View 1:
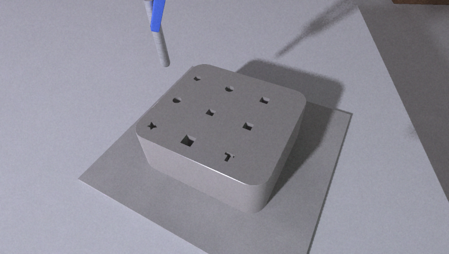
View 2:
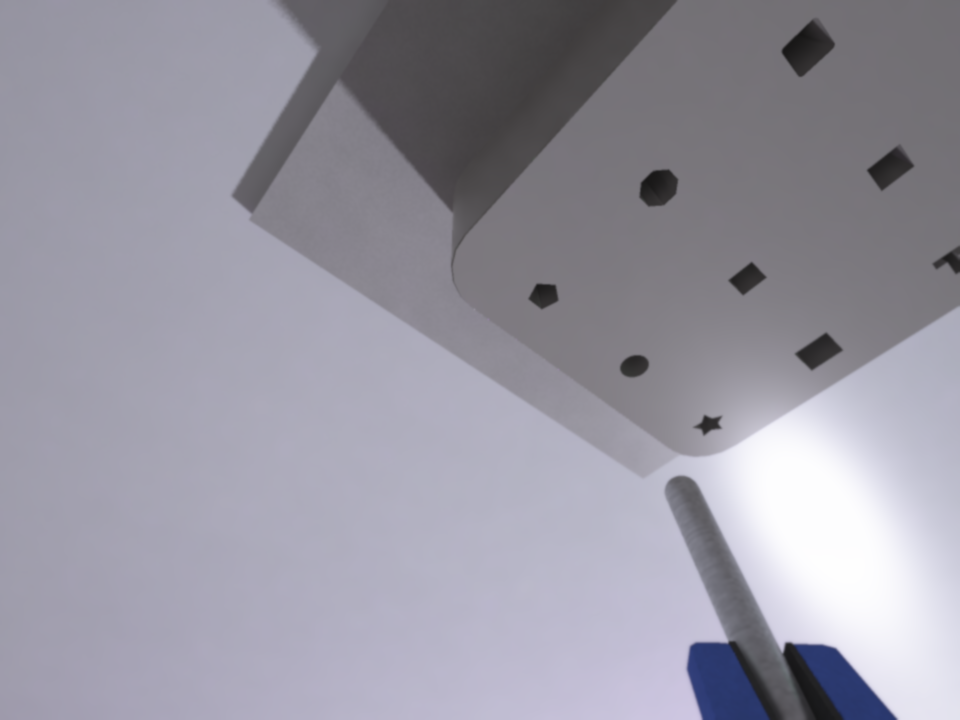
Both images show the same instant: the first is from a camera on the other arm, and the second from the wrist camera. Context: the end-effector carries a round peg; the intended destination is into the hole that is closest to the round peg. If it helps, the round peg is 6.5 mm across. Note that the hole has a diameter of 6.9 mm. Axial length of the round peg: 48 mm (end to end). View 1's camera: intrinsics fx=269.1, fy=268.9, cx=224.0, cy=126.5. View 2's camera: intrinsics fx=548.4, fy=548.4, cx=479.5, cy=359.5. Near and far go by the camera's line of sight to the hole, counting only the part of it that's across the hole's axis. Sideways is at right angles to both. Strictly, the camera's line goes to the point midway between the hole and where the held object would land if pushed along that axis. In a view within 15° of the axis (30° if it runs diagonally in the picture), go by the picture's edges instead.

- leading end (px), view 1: (166, 66)
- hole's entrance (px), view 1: (177, 100)
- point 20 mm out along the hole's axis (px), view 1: (172, 79)
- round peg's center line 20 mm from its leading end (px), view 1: (160, 41)
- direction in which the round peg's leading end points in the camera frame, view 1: [0.03, 0.61, 0.79]
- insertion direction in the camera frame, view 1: [0.03, 0.67, 0.74]
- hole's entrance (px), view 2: (634, 366)
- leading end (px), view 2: (676, 479)
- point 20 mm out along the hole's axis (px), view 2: (658, 425)
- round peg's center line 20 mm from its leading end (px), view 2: (721, 575)
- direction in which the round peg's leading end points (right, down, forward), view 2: [-0.09, -0.62, 0.78]
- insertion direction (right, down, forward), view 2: [-0.02, -0.61, 0.79]
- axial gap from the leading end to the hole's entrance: 32.6 mm
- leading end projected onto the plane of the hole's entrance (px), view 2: (634, 373)
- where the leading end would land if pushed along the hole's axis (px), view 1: (174, 100)
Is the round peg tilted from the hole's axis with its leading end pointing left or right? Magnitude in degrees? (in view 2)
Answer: 3.1° left
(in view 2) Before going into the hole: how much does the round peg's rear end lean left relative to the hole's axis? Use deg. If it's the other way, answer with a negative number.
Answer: -3.1
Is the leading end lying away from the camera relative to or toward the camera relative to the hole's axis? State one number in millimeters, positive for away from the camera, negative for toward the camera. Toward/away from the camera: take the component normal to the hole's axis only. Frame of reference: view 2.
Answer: 2.1
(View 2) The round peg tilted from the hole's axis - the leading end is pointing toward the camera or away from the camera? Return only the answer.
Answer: toward
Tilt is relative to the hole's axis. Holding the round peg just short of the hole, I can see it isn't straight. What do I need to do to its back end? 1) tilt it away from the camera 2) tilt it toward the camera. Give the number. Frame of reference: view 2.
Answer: 2
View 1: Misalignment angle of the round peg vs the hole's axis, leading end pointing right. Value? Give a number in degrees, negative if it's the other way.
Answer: 1.3
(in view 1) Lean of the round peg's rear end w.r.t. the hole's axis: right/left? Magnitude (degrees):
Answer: 1.3° left
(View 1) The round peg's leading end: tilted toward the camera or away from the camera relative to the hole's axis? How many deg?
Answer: 3.9° away
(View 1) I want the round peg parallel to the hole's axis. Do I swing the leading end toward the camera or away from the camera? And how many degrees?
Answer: 3.9° toward
